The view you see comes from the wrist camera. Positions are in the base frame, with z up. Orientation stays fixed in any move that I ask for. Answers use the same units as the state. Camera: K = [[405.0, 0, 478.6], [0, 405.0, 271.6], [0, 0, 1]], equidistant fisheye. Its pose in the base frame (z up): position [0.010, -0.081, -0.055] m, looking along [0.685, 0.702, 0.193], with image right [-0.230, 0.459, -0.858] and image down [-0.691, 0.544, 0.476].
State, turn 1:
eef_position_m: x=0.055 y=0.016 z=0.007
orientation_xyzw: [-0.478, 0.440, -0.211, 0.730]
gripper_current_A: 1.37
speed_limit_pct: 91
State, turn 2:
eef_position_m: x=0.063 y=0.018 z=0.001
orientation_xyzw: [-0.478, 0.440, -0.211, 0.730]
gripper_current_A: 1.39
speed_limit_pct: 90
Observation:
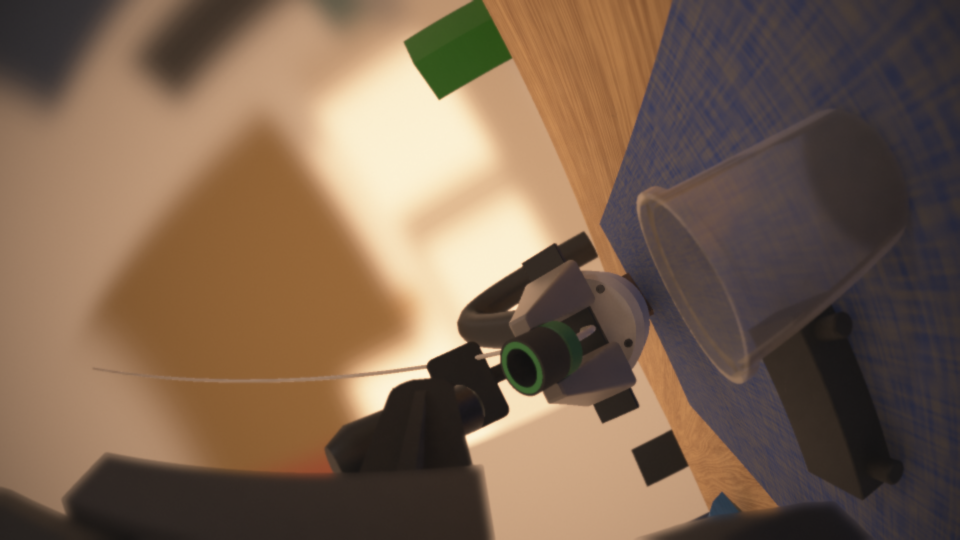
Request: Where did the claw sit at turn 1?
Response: x=0.055 y=0.016 z=0.007

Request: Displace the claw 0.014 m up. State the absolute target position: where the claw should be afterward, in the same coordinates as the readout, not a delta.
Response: x=0.063 y=0.018 z=0.015

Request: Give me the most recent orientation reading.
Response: [-0.478, 0.440, -0.211, 0.730]
